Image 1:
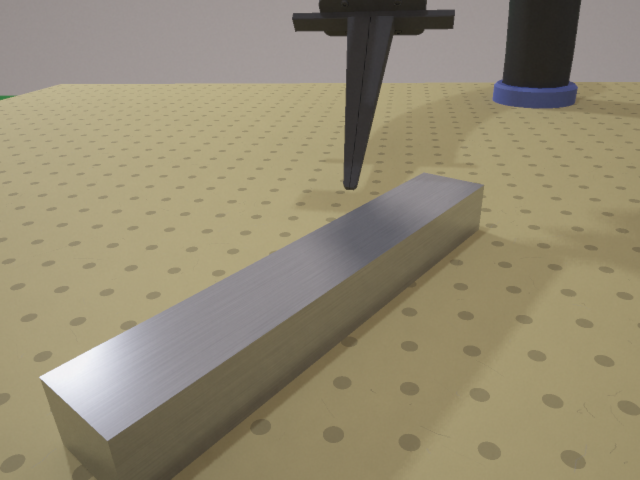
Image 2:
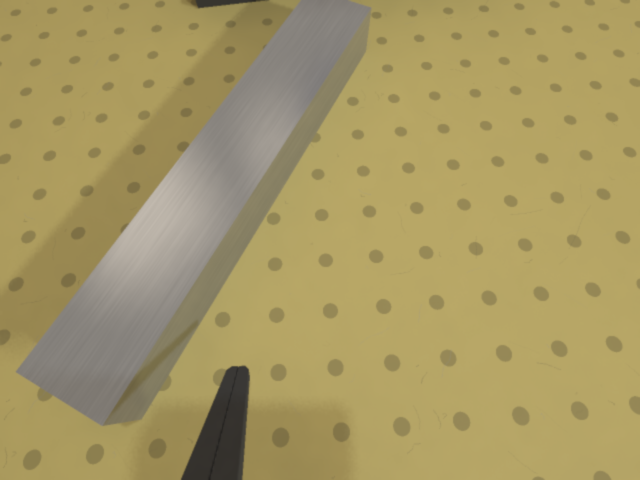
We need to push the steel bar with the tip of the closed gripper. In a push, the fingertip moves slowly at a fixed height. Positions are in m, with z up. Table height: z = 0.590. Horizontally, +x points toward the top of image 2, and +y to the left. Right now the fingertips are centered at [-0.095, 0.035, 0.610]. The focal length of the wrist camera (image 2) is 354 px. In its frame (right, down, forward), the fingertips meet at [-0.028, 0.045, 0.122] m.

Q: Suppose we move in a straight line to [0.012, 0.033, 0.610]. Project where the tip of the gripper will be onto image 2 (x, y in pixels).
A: [262, 122]

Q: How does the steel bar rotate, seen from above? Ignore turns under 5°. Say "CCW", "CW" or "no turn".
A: no turn

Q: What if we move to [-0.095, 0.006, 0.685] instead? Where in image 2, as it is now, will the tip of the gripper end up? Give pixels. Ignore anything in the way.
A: [321, 343]

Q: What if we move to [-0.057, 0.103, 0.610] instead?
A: [73, 265]
